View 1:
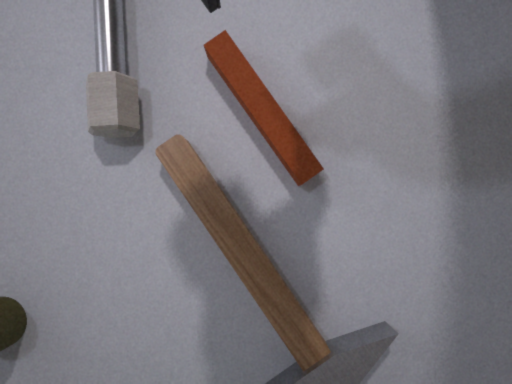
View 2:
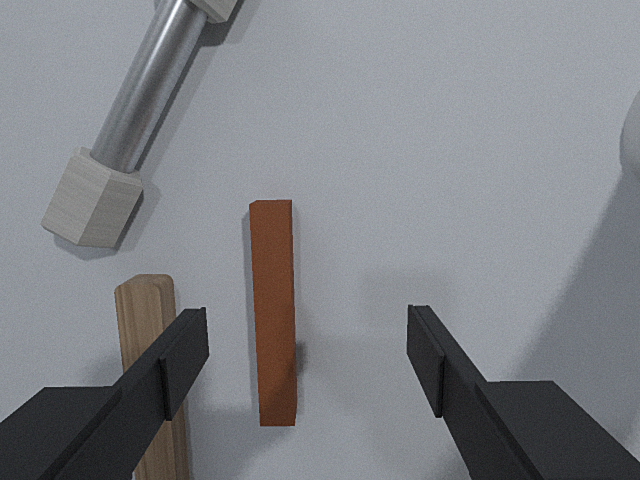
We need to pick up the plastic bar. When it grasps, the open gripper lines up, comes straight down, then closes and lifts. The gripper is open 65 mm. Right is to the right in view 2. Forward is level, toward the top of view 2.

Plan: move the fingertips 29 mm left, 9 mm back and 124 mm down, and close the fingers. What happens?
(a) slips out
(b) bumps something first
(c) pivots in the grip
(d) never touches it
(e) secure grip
e
